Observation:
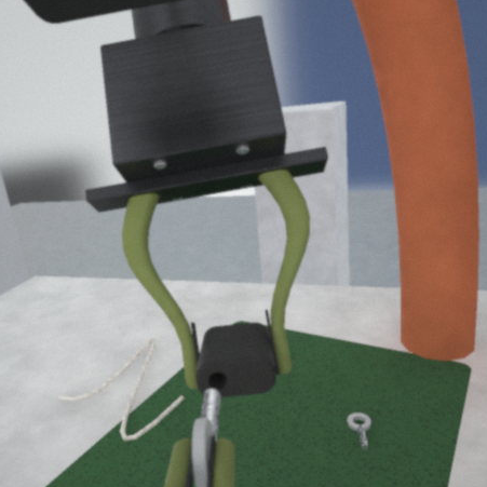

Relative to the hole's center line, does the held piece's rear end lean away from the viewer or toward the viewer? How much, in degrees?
away, 3 degrees
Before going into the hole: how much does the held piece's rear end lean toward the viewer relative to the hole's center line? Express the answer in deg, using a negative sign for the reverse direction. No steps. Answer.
-3
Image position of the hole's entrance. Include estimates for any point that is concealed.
(217, 381)
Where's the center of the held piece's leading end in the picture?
(212, 395)
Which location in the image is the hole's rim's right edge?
(227, 382)
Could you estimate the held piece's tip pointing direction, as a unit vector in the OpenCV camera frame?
[0.03, -0.26, 0.96]
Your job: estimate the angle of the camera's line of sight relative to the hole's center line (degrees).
28 degrees
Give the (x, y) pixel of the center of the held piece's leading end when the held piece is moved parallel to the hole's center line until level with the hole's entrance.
(214, 380)
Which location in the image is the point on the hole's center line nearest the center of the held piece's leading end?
(216, 396)
